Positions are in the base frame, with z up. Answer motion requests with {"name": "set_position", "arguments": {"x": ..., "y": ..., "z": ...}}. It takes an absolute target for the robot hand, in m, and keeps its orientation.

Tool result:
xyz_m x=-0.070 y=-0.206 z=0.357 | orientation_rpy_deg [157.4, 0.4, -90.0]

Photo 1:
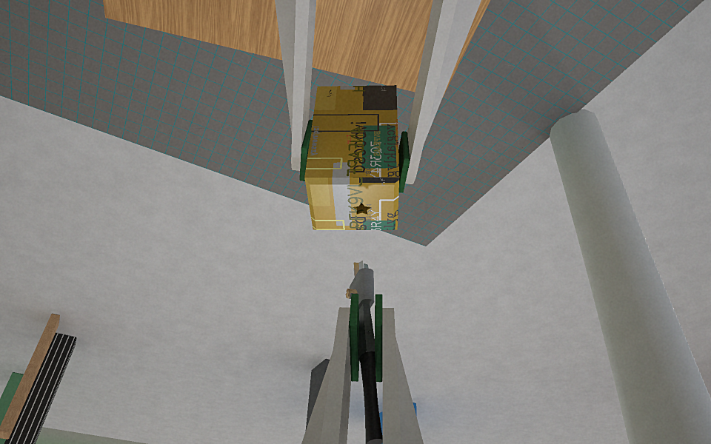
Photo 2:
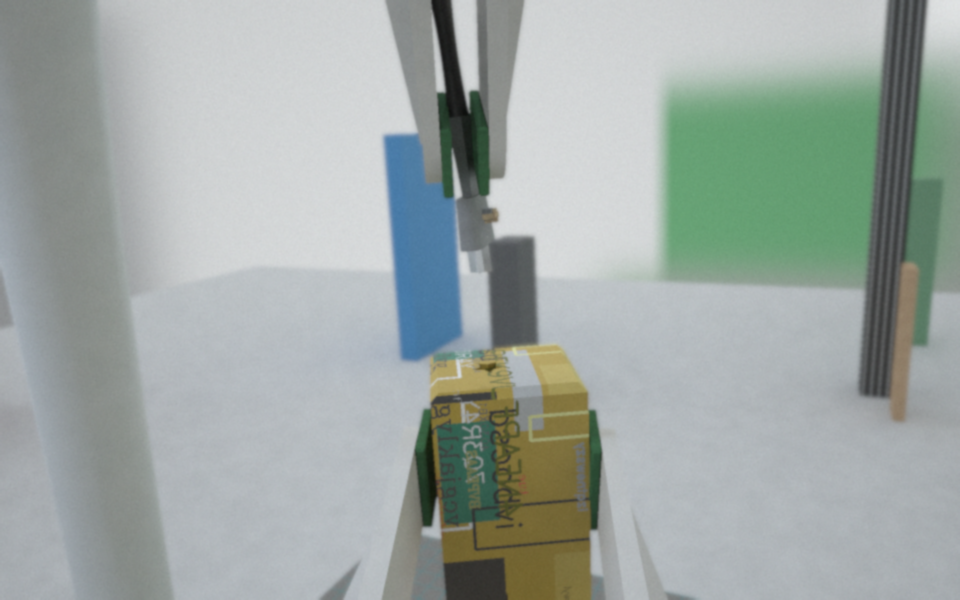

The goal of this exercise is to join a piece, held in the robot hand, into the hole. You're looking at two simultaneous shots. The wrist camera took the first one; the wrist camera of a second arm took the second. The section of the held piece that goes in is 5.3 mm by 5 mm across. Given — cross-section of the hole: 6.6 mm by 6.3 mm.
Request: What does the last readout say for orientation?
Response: [157.4, 0.4, -90.0]

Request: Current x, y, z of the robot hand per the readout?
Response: x=-0.070 y=-0.206 z=0.357
